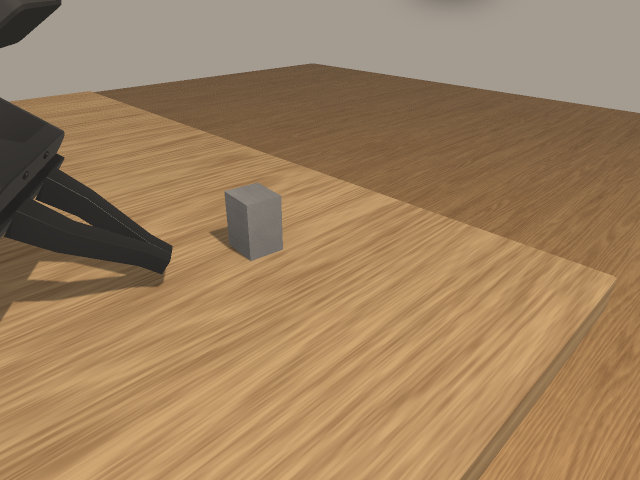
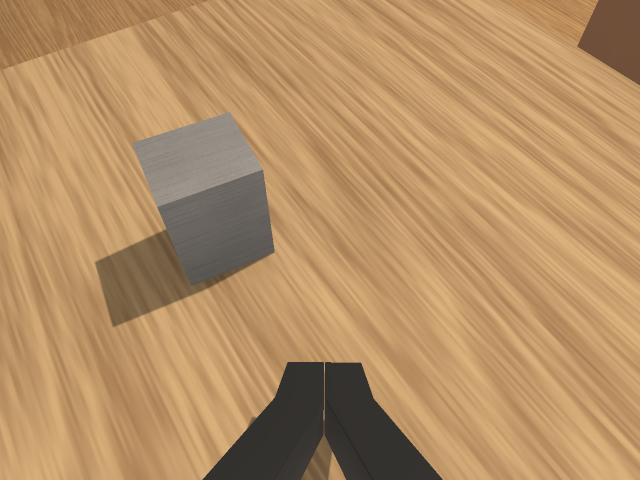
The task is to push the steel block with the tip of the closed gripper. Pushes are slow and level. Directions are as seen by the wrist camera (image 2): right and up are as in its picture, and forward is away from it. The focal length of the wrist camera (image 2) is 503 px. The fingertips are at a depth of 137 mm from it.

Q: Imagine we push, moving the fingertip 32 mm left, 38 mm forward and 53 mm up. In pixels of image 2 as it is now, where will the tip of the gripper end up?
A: (232, 196)

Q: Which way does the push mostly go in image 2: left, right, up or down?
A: up

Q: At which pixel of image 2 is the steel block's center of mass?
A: (209, 202)

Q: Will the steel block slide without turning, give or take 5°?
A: No
